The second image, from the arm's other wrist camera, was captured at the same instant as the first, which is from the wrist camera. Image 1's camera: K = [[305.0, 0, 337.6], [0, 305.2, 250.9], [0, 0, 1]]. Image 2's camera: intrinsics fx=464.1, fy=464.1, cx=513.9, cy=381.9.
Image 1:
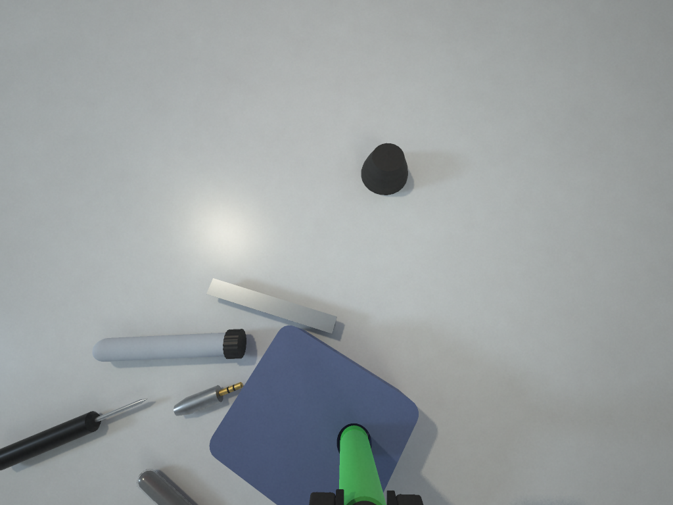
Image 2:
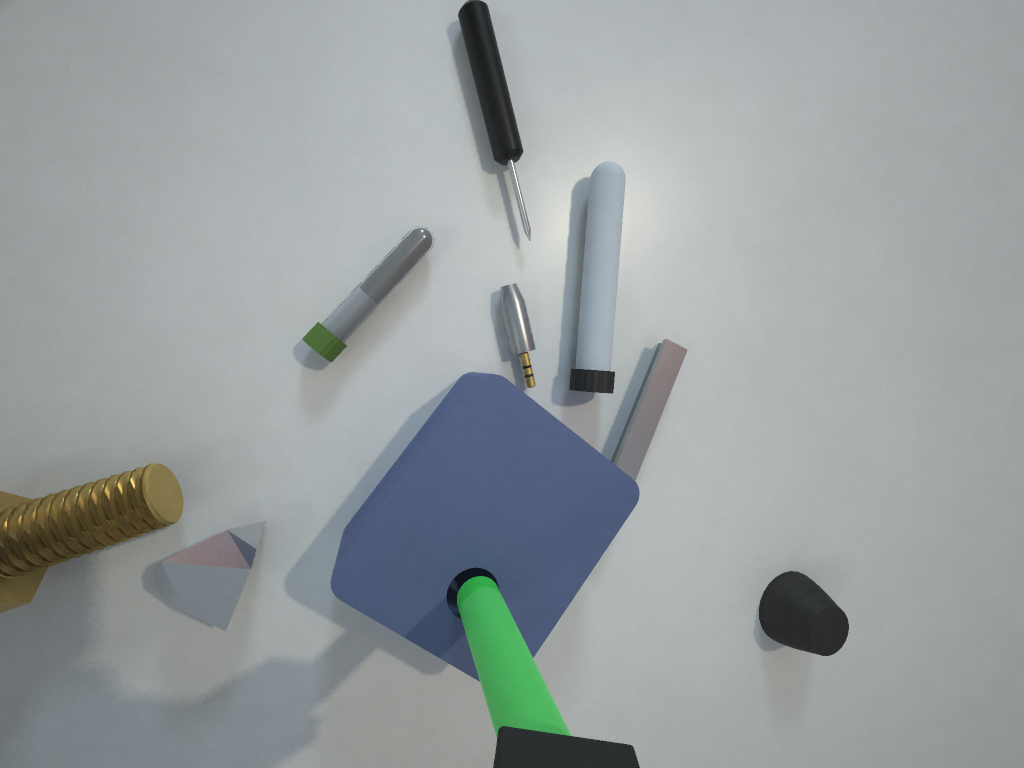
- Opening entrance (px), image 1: [354, 442]
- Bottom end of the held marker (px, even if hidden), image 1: [354, 440]
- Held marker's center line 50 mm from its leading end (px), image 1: [360, 488]
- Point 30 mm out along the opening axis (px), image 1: [356, 467]
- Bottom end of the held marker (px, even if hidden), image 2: [477, 595]
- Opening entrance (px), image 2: [473, 593]
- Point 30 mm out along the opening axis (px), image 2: [494, 651]
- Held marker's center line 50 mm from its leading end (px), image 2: [524, 714]
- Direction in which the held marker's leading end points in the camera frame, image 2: [-0.27, -0.05, 0.96]
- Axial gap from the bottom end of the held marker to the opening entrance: 1.1 mm
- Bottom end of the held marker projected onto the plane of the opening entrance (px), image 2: [476, 593]
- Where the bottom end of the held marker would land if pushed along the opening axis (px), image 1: [354, 440]

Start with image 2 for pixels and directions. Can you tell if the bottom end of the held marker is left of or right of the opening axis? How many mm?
Right, 1.1 mm
